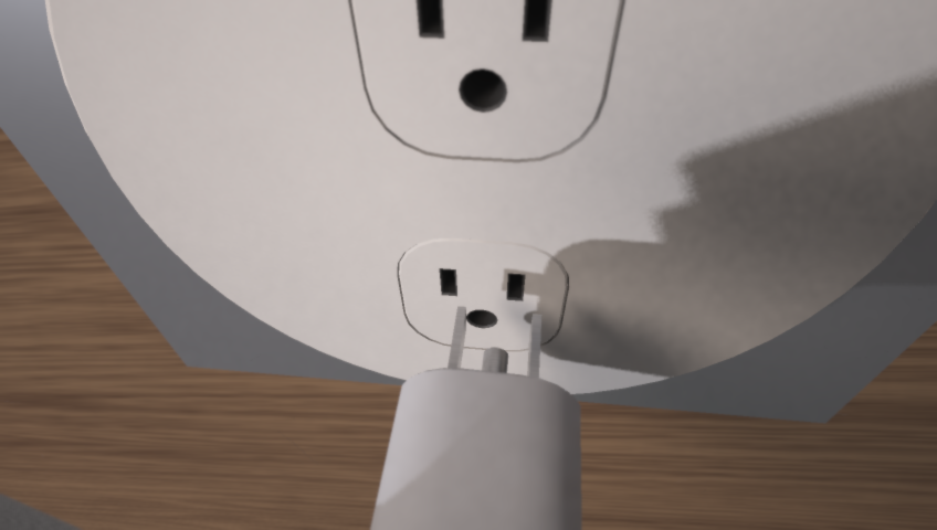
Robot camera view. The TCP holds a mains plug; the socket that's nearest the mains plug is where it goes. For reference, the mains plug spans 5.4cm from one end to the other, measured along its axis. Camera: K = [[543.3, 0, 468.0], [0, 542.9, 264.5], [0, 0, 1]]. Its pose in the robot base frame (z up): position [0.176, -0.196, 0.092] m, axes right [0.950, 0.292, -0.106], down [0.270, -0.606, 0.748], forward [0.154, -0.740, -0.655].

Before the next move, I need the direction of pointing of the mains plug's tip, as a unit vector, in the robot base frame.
[0.01, 0.02, -1.00]

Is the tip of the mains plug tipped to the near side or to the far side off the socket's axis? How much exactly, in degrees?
1.2 deg to the near side

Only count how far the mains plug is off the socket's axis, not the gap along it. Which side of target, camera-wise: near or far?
Near.

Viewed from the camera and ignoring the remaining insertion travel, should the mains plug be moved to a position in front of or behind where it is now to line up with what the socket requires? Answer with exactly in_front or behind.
behind

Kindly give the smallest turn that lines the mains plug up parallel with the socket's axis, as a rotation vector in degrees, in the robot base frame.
[-1, 0, 0]

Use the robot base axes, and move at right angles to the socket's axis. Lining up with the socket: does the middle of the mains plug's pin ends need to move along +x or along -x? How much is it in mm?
2.7 mm -x

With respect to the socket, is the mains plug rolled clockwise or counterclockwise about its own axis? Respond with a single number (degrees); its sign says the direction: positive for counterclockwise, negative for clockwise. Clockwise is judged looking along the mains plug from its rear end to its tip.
-1.1

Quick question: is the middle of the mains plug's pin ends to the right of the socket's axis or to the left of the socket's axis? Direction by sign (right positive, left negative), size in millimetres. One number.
3.5

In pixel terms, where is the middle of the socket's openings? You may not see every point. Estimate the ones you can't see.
(481, 301)

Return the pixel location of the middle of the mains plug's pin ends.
(497, 335)

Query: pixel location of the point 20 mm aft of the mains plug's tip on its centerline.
(486, 442)

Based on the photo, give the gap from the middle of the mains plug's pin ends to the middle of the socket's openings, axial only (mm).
9.4

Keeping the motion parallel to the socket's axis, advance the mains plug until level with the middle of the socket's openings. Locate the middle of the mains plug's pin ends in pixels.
(501, 294)
